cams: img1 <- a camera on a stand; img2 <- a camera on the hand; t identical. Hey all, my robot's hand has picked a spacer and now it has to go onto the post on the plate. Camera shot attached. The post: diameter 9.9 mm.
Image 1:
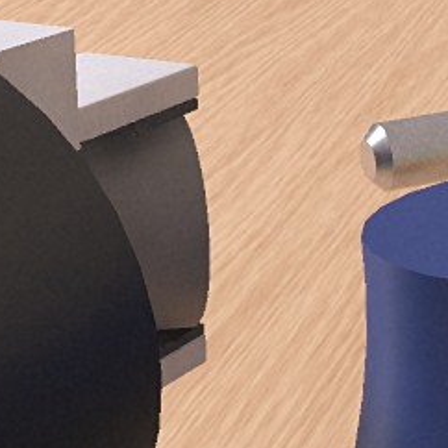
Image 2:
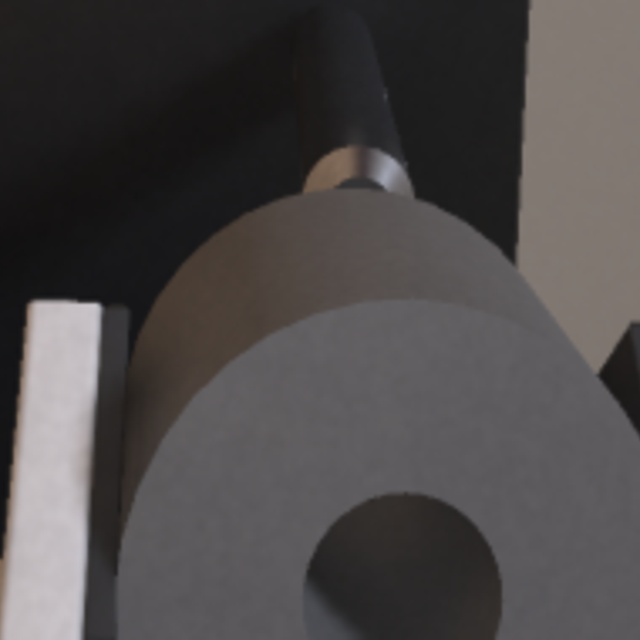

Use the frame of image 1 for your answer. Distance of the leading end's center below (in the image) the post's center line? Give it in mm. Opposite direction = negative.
3.3

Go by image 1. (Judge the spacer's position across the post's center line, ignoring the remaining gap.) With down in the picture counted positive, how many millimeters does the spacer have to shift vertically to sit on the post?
-3.3 mm

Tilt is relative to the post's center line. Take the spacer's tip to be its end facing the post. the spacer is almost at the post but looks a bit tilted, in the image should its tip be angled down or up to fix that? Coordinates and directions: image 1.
its tip should be angled up.

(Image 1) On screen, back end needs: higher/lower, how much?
Lower, 6°

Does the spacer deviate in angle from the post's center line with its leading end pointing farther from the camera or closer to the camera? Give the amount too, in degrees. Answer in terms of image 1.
closer, 3°

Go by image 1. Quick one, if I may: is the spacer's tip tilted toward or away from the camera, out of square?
Toward

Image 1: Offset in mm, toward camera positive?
2.0 mm

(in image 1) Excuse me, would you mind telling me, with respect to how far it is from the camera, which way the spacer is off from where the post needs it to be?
Too near the camera

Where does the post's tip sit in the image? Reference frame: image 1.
(367, 159)

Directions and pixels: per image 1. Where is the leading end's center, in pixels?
(184, 217)

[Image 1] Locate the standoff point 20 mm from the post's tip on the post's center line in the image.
(235, 183)

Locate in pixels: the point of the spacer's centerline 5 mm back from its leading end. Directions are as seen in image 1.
(148, 219)

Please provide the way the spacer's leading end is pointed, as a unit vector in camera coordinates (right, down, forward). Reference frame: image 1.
[0.93, -0.12, 0.35]

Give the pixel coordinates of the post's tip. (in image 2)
(359, 211)

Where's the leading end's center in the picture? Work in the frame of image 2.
(347, 420)

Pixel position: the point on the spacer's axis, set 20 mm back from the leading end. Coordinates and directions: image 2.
(400, 592)

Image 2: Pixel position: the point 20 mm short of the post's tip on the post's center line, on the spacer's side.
(377, 318)

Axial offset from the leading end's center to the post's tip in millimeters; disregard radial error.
28.8 mm

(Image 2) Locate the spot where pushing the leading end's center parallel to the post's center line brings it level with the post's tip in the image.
(328, 242)

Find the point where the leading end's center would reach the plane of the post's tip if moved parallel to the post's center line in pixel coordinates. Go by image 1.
(376, 182)

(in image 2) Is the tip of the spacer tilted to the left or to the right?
The tip is tilted to the left.
